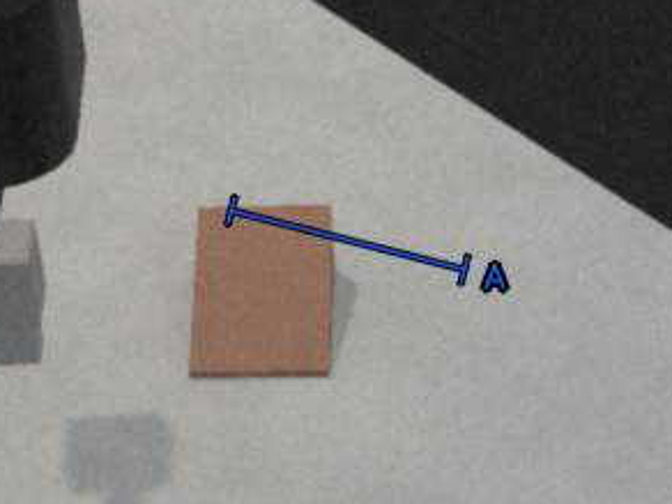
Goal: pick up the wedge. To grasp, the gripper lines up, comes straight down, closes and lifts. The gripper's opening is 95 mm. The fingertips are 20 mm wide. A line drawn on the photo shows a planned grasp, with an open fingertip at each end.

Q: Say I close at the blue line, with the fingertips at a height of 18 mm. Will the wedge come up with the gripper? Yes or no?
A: No
